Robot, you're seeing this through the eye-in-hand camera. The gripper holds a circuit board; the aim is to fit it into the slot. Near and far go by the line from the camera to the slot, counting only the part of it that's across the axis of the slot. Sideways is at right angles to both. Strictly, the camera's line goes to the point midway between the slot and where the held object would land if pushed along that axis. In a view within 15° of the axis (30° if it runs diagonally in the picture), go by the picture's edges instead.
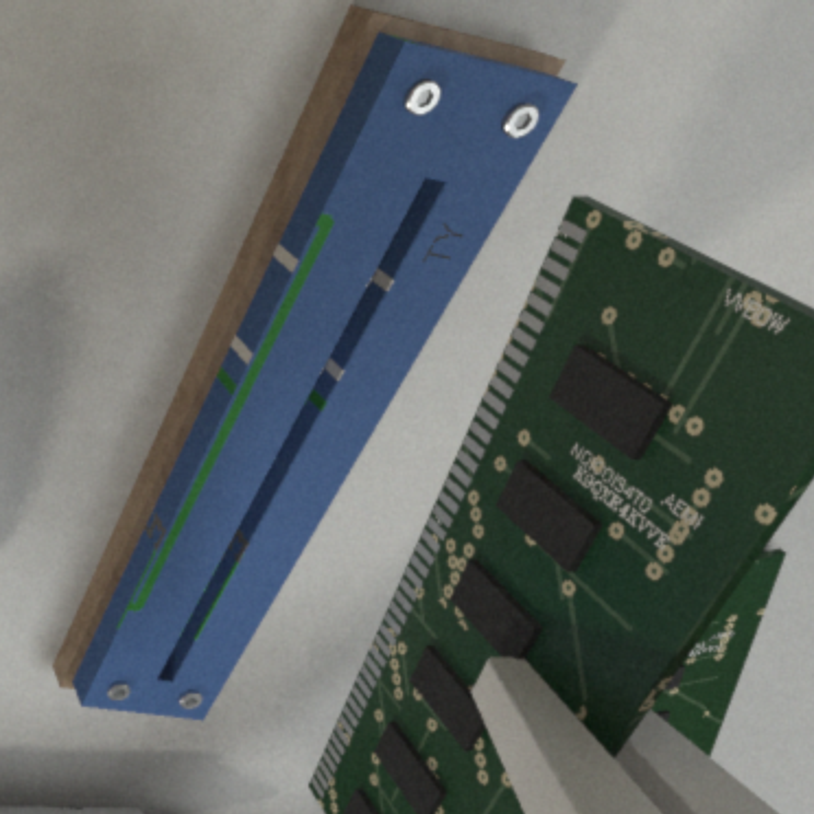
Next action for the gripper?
Swing the circuit board's tail end 3.2° toward the viewer, pivoting on its leading end. Twist it 11.9° clockwise, as seen from its tail end. Shift the circuit board 7 mm to the left and 6 mm away from the viewer. Then guide it straight in.
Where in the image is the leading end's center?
(417, 552)
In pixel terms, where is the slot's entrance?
(278, 470)
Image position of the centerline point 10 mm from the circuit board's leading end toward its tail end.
(461, 600)
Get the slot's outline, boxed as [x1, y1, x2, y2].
[159, 184, 442, 678]
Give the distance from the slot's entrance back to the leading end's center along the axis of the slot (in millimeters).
36
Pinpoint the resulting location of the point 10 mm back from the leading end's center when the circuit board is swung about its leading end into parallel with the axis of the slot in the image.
(458, 599)
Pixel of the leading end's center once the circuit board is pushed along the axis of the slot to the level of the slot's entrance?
(300, 420)
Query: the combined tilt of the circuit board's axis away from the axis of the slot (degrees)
3.3
